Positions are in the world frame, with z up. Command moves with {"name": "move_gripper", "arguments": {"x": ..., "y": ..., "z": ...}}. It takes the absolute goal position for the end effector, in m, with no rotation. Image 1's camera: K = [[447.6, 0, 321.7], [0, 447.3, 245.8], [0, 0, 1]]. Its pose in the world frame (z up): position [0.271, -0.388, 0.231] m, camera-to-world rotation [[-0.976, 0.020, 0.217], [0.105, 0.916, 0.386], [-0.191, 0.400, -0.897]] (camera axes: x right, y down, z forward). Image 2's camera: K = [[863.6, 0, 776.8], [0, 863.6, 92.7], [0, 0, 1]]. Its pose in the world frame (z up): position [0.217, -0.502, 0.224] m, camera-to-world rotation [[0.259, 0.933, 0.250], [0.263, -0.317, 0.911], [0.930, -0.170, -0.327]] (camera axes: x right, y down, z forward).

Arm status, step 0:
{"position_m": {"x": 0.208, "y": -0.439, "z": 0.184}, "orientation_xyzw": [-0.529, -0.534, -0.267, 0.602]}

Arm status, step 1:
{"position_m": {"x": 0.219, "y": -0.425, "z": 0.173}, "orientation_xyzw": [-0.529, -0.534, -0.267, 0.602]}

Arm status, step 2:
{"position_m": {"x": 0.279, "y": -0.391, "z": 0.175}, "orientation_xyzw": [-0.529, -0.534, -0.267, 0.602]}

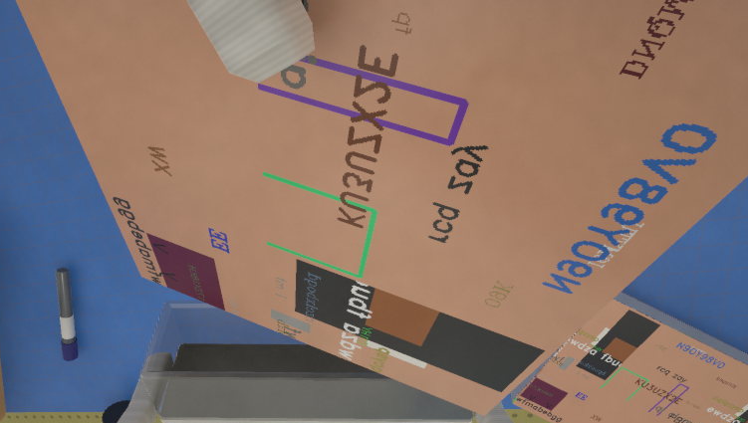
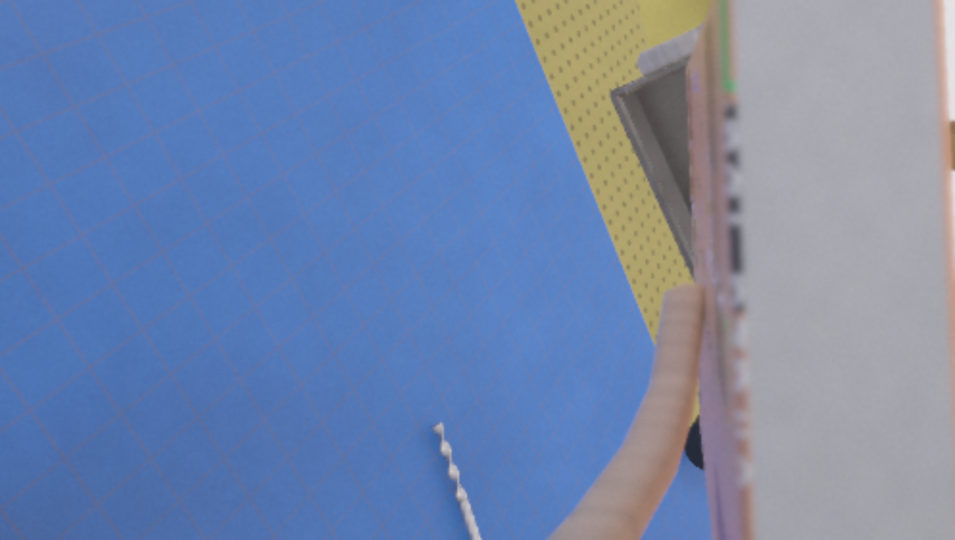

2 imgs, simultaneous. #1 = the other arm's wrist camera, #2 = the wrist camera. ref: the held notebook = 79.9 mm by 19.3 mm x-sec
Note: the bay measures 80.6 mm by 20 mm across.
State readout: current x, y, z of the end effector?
{"x": 0.279, "y": -0.391, "z": 0.175}
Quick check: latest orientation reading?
[-0.529, -0.534, -0.267, 0.602]
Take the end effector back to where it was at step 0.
{"name": "move_gripper", "arguments": {"x": 0.208, "y": -0.439, "z": 0.184}}
